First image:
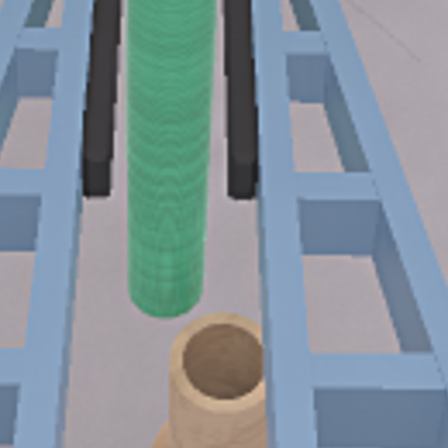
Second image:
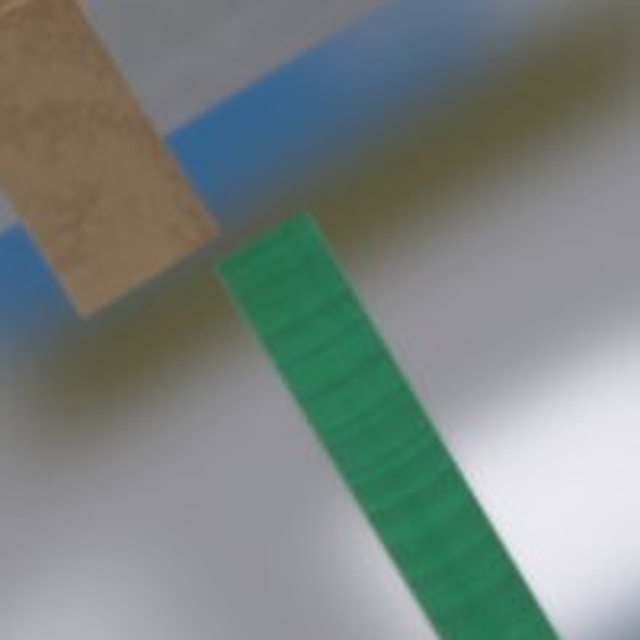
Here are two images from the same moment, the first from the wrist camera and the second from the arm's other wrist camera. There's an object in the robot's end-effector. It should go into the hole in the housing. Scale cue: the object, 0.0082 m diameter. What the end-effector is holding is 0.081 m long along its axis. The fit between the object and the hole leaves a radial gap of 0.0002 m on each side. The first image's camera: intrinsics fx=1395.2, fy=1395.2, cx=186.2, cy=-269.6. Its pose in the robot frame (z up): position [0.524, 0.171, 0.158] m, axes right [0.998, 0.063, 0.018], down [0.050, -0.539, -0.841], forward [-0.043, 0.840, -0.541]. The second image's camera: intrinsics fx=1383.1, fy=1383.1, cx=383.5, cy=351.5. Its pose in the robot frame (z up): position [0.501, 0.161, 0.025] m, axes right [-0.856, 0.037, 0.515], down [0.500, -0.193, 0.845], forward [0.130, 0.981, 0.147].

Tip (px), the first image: (165, 283)
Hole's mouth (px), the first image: (224, 360)
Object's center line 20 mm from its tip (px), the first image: (168, 163)
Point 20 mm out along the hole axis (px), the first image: (231, 235)
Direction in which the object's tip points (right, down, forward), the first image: [-0.02, 0.82, 0.58]
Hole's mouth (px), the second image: (152, 275)
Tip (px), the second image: (259, 238)
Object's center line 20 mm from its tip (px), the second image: (395, 465)
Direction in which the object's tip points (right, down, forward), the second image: [-0.51, -0.86, -0.11]
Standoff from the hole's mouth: 1.9 mm
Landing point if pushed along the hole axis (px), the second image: (246, 216)
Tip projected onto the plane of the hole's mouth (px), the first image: (165, 294)
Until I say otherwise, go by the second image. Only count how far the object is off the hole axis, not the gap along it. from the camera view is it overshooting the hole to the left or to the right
to the right
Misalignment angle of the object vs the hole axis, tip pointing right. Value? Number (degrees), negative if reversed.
1
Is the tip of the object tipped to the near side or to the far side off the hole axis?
Far side
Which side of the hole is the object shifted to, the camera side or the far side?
The far side, 5.8 mm.
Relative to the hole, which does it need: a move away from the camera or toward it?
toward
